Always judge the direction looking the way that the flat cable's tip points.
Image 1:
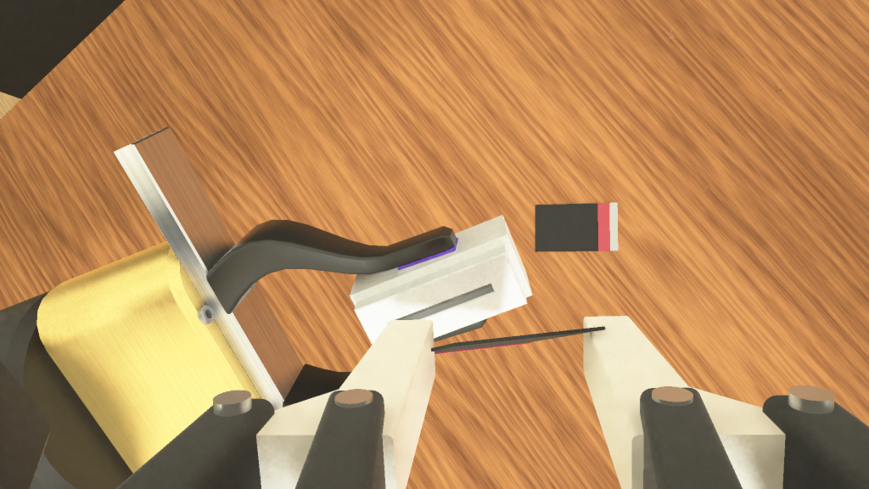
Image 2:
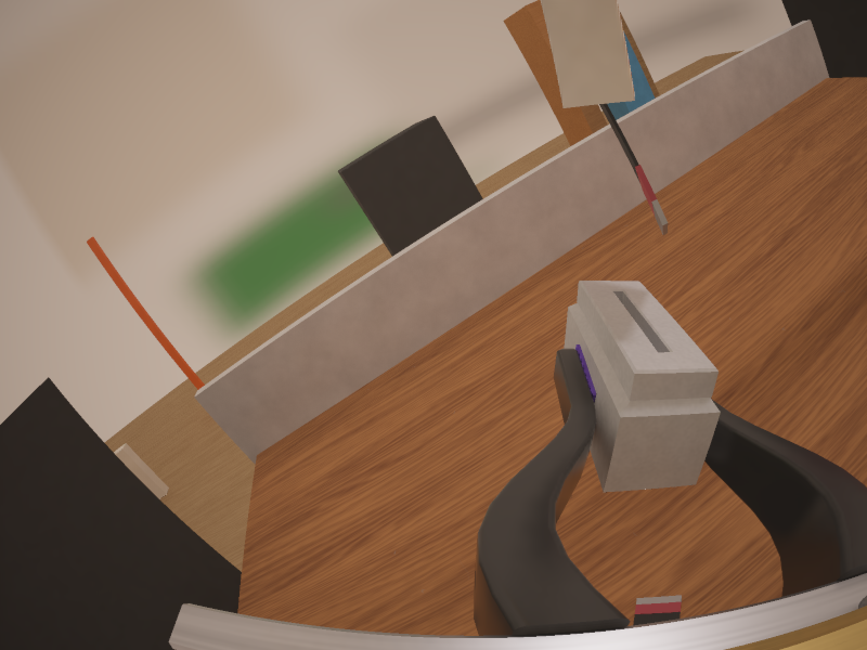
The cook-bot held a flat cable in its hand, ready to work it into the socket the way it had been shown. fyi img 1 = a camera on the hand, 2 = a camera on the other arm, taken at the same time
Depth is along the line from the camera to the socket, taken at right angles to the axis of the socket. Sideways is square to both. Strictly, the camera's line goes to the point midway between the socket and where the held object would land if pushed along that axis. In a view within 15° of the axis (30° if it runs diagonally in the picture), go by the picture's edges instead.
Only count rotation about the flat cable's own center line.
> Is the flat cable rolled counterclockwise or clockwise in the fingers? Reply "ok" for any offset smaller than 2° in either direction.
counterclockwise
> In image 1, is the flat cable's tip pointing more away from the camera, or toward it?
away
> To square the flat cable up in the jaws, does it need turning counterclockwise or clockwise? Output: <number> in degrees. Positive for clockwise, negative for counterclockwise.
6
